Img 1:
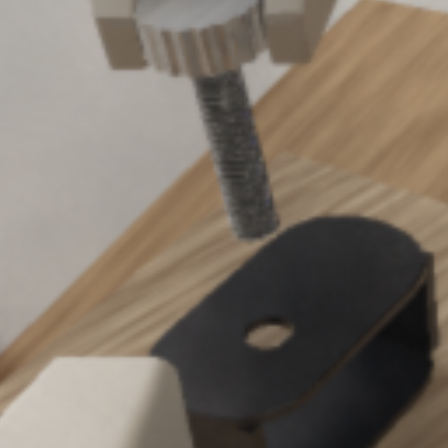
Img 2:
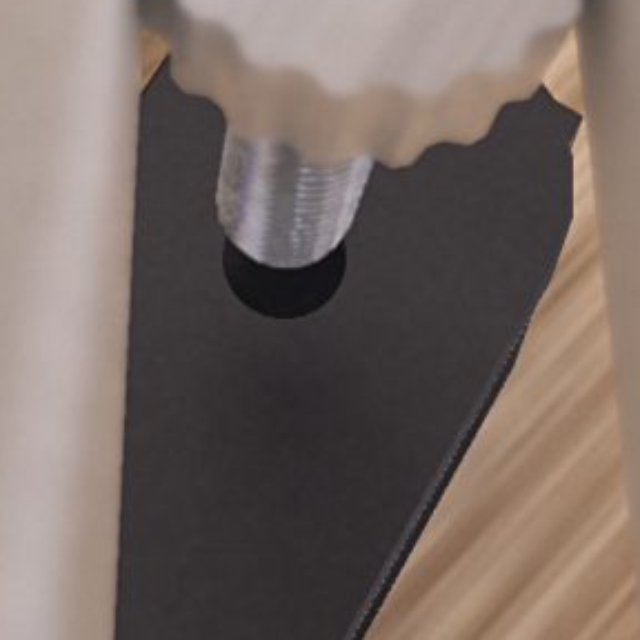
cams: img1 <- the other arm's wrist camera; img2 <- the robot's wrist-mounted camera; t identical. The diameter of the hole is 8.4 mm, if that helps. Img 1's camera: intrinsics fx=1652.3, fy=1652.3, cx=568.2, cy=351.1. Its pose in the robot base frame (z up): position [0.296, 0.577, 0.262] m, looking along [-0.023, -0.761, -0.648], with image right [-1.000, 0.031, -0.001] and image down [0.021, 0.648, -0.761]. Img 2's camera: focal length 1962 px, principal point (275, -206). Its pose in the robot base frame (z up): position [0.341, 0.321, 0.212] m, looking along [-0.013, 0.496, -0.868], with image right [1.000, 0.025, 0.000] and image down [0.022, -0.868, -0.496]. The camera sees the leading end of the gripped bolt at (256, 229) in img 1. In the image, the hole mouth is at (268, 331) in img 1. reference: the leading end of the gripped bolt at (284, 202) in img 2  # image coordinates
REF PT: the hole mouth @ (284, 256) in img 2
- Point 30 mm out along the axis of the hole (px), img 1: (246, 186)
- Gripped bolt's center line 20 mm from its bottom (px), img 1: (229, 125)
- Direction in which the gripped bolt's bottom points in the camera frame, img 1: [0.08, 0.76, 0.65]
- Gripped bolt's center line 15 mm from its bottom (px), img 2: (309, 111)
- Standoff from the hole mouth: 20 mm
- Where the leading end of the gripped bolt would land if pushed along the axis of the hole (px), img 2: (283, 296)
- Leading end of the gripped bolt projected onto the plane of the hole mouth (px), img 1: (270, 321)
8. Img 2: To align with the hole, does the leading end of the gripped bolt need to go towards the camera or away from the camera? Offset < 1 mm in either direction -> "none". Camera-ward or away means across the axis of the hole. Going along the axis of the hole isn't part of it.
Away
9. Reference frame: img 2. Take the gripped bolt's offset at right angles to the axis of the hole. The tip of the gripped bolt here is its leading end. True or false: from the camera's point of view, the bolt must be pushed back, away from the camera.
True
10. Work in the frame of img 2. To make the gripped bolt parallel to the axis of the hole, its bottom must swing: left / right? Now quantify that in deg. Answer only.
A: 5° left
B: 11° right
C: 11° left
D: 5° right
D
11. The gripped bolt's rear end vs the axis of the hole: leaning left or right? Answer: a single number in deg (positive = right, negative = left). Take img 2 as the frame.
+5
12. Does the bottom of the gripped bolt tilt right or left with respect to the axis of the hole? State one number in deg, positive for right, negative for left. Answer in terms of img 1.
+4
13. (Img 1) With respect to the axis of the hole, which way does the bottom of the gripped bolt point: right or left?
Right
